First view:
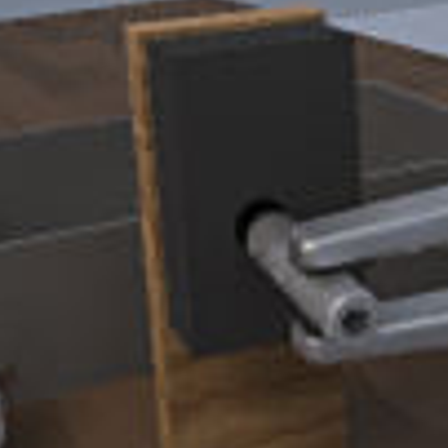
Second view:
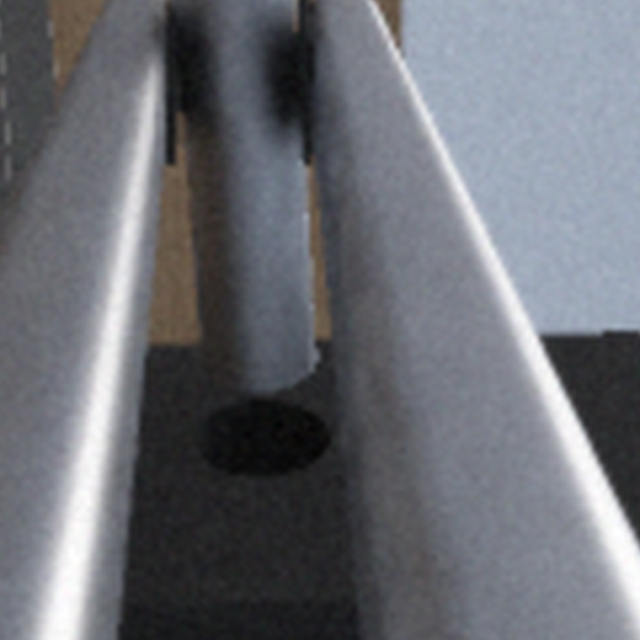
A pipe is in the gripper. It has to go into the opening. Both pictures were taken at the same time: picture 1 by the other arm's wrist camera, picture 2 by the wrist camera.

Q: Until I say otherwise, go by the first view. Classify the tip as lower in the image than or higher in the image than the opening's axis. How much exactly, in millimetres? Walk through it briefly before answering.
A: Tip at (271, 237), opening at (262, 225)
Gap along the axis ≈ 8.0 mm
Pushed straight in, it lands at (259, 226)
Its miss has a component of 0.7 px toward the bottom of the picture
Scale that way ≈ 4.19 px/mm
Offset = 0.7 / 4.19 = 0.2 mm
Final answer: 0.2 mm lower

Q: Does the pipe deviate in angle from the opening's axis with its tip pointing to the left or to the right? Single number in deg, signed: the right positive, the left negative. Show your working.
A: Tip at (271, 237)
30 mm back along its center line: (323, 290)
If it were straight, that would be at (322, 285)
The difference has a component of 1.7 px to the right
At about 4.74 px/mm, that's 1.7 / 4.74 = 0.4 mm
Its tail end leans asin(0.4 / 30) = 1° that way, so its tip points to the left
Final answer: -1

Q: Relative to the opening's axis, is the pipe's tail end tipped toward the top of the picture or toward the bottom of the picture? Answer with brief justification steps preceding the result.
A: Tip at (271, 237)
30 mm back along its center line: (323, 290)
If it were straight, that would be at (322, 285)
The difference has a component of 5.2 px toward the bottom of the picture
At about 4.78 px/mm, that's 5.2 / 4.78 = 1.1 mm
Its tail end leans asin(1.1 / 30) = 2° that way, so its tip points toward the top of the picture
Final answer: Down

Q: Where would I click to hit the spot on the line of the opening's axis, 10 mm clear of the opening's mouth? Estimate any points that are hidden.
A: (277, 239)

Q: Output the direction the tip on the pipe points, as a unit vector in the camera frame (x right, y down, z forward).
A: [-0.34, -0.22, 0.91]

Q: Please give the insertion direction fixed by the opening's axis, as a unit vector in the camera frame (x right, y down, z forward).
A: [-0.33, -0.19, 0.92]

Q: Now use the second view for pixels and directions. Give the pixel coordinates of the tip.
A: (259, 361)

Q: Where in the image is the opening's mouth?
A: (262, 437)

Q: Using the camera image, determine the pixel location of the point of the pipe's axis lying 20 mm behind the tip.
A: (246, 173)

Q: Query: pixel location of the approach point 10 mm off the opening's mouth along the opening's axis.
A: (260, 346)

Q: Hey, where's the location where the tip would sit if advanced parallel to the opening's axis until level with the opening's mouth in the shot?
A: (261, 433)
